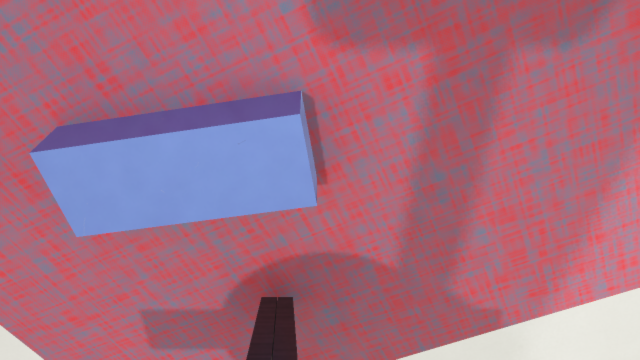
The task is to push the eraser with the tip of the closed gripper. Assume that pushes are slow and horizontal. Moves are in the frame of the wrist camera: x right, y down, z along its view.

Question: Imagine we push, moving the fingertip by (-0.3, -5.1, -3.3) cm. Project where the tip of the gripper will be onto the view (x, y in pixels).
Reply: (251, 123)

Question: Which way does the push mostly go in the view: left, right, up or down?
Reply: up

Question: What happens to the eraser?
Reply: It slides, and turns counterclockwise by about 40° (seen from above).
